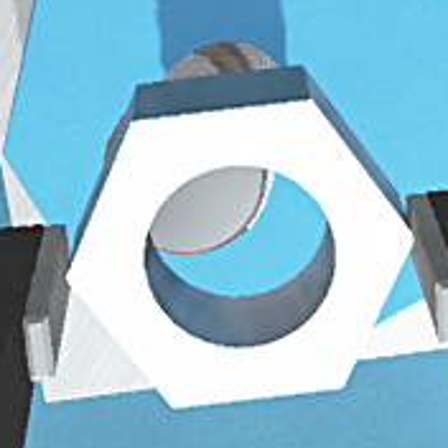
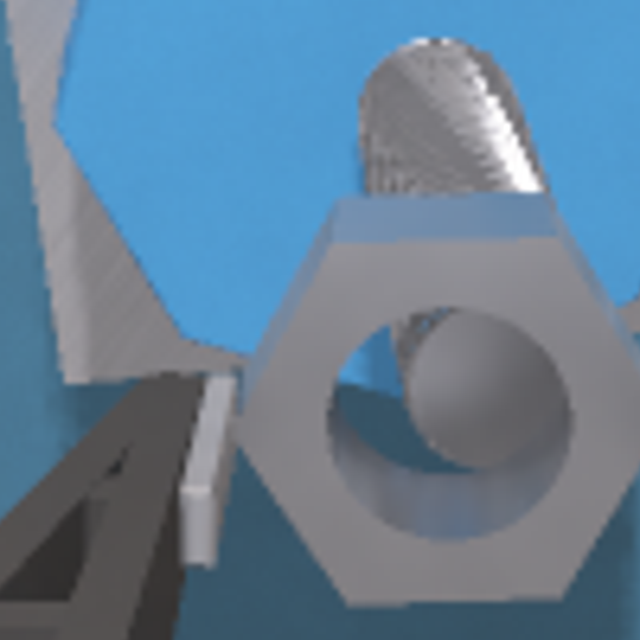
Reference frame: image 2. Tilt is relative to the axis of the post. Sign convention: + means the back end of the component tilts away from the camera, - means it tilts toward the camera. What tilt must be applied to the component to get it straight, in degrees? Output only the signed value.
+9

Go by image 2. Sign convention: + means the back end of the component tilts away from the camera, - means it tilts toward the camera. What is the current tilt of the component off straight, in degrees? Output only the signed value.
-9

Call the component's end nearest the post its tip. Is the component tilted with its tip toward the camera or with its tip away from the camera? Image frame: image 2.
It's tilted 9° with its tip away from the camera.

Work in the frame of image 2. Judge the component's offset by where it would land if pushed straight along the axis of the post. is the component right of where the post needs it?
no

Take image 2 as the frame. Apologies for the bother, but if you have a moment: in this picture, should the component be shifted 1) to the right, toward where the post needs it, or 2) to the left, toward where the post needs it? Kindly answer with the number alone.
1

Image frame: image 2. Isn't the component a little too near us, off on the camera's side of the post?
Yes

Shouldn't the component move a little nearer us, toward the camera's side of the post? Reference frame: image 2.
No

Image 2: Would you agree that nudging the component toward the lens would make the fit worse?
Yes

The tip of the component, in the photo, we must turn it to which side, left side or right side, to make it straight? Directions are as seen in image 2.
left
